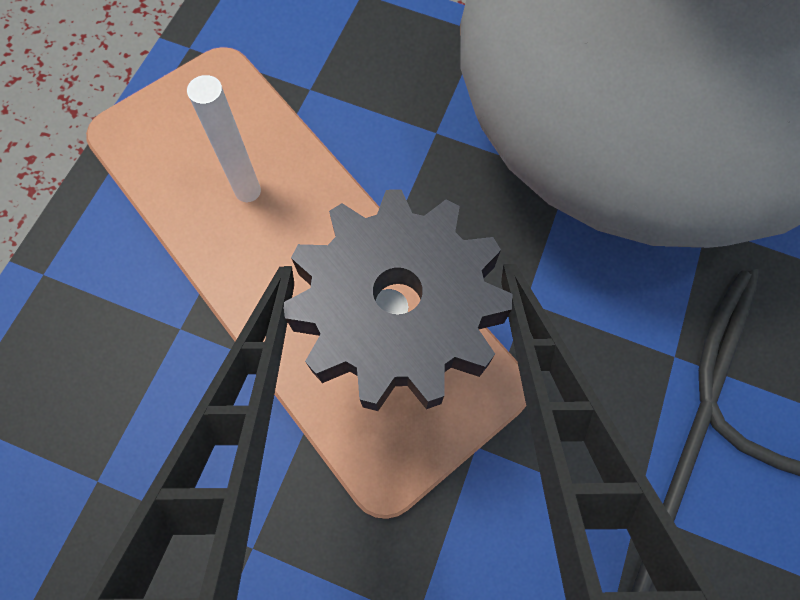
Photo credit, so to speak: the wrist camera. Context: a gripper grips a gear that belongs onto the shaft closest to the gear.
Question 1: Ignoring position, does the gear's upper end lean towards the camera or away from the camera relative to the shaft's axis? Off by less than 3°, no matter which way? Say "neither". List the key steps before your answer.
Leading end at (398, 305)
10 mm back along its center line: (397, 291)
If it were straight, that would be at (398, 290)
The difference has a component of 0.4 px towards the camera
At about 4.29 px/mm, that's 0.4 / 4.29 = 0.1 mm
Its upper end leans asin(0.1 / 10) = 1° that way, so its leading end points away from the camera
=> neither
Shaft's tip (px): (388, 307)
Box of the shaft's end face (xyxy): [369, 289, 408, 325]
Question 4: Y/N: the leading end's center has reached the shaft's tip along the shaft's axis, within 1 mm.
Yes
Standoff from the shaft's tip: 0.8 mm
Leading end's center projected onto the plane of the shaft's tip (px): (398, 306)
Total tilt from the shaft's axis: 1°
